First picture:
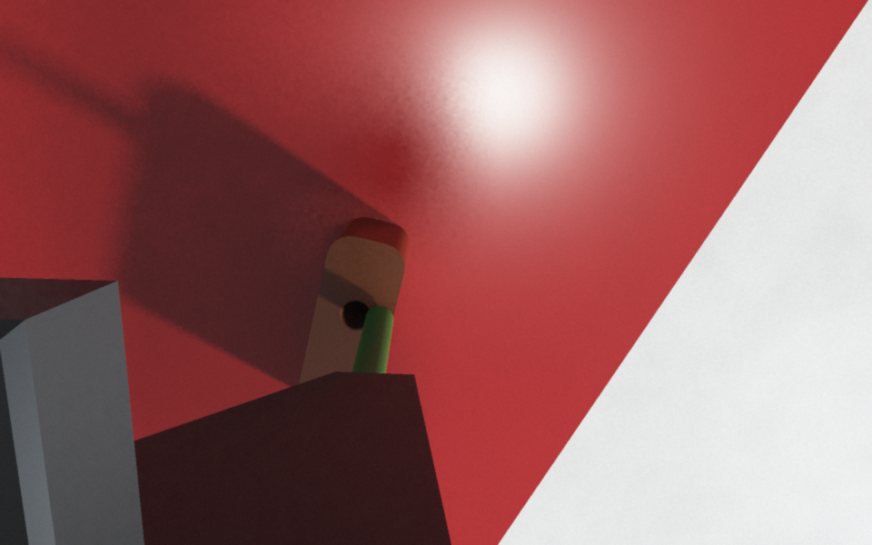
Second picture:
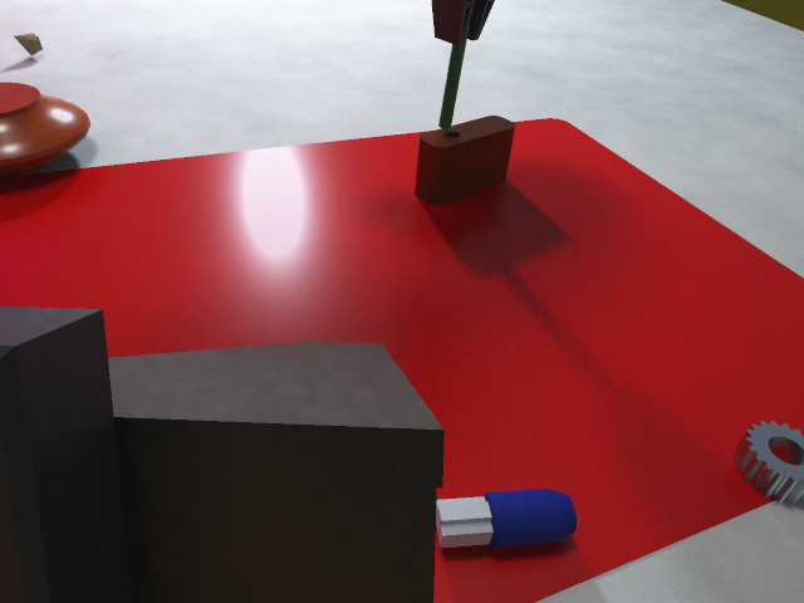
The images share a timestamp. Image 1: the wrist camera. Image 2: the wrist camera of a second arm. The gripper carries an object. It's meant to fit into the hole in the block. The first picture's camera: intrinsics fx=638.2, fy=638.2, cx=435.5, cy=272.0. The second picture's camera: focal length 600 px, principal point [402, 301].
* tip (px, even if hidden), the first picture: [379, 317]
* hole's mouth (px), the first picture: [355, 315]
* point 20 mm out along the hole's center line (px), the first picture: [345, 340]
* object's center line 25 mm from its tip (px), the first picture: [370, 363]
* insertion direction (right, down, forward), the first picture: [-0.01, -0.22, 0.97]
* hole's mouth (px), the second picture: [453, 134]
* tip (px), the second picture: [444, 127]
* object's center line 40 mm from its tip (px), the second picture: [457, 51]
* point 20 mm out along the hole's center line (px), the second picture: [457, 98]
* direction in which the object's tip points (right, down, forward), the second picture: [-0.13, 0.83, 0.55]
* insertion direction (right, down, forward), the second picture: [-0.06, 0.78, 0.62]
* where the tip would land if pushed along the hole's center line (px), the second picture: [444, 131]
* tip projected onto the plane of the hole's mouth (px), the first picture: [380, 315]
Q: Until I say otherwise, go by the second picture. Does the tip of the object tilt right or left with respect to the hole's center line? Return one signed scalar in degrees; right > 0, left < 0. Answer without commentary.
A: -4
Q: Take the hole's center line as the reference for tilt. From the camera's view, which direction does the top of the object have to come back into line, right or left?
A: Left
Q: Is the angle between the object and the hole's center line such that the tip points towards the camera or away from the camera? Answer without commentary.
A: towards
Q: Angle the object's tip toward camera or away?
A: away
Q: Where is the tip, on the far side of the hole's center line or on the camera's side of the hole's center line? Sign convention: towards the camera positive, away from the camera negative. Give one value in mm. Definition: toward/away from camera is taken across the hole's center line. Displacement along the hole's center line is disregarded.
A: -3
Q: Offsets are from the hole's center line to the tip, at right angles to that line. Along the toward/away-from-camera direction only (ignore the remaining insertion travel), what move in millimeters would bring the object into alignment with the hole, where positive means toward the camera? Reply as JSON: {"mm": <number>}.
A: {"mm": 3}
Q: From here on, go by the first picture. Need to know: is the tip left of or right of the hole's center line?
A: right
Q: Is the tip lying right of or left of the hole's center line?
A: right
